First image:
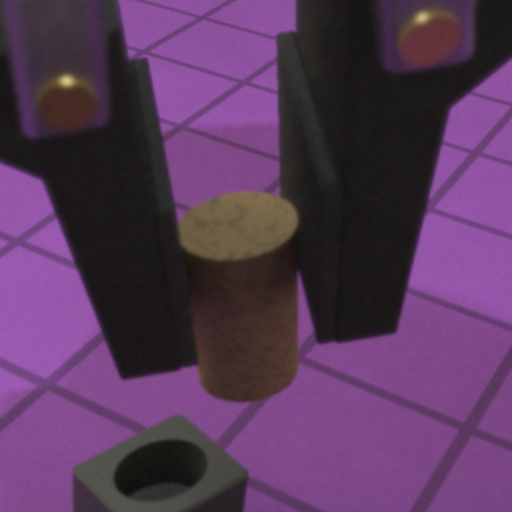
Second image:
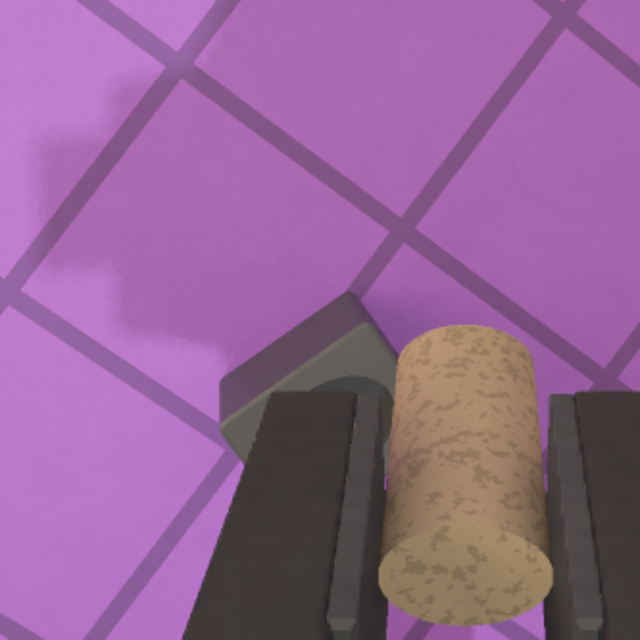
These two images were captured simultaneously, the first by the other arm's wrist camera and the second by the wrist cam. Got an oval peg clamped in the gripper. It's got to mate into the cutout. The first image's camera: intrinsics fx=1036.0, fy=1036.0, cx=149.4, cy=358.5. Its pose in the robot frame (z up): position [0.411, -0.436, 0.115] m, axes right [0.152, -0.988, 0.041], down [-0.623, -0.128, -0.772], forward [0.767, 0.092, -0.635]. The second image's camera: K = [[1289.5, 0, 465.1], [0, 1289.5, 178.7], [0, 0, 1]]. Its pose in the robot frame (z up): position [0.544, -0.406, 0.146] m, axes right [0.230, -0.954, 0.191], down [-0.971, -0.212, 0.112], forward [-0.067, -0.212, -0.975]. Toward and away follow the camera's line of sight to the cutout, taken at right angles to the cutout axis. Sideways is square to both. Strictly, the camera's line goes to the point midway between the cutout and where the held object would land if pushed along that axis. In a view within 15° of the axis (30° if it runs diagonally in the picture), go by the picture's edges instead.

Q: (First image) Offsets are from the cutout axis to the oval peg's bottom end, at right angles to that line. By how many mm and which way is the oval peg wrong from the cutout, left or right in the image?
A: 10.1 mm right

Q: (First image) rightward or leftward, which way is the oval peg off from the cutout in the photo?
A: rightward

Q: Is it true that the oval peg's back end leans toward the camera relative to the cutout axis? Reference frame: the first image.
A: yes

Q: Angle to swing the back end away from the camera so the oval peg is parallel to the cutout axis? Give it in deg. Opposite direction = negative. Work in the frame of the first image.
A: 19

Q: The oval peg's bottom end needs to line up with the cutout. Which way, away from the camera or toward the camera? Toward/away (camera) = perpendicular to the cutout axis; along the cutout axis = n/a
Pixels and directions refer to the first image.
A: toward

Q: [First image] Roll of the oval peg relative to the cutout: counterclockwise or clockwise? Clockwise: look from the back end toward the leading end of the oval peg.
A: clockwise

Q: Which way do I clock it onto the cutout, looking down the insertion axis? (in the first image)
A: Counterclockwise

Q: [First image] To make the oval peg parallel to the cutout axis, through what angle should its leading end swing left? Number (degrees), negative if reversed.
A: 7

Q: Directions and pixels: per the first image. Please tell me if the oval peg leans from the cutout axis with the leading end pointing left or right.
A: right

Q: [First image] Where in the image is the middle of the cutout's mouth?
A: (161, 469)

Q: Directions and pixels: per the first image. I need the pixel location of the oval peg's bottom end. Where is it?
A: (248, 371)

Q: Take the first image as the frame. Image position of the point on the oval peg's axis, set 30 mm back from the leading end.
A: (237, 225)

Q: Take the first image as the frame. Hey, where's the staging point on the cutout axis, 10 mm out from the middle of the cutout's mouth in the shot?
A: (165, 413)

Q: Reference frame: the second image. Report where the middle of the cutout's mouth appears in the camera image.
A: (334, 430)

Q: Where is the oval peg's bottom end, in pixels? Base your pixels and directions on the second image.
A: (465, 367)

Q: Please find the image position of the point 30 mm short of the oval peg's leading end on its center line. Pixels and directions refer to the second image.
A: (465, 576)

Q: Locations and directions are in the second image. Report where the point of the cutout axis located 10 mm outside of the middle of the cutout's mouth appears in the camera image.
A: (343, 461)

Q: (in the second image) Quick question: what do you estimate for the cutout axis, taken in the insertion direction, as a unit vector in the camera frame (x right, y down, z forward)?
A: [-0.19, -0.11, 0.98]

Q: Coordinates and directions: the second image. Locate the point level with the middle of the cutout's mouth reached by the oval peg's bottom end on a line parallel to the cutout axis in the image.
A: (448, 344)

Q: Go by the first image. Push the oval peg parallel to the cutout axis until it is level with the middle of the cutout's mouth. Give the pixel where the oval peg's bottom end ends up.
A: (241, 422)

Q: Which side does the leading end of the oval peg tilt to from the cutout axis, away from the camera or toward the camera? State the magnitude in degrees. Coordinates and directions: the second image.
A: toward, 11°

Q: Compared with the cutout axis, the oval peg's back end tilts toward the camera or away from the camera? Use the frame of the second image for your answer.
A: away

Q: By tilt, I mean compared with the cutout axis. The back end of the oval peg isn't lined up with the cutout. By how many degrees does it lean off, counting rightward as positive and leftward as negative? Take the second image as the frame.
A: -17°

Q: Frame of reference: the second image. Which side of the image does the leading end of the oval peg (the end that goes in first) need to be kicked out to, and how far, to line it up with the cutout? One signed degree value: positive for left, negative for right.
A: 17°
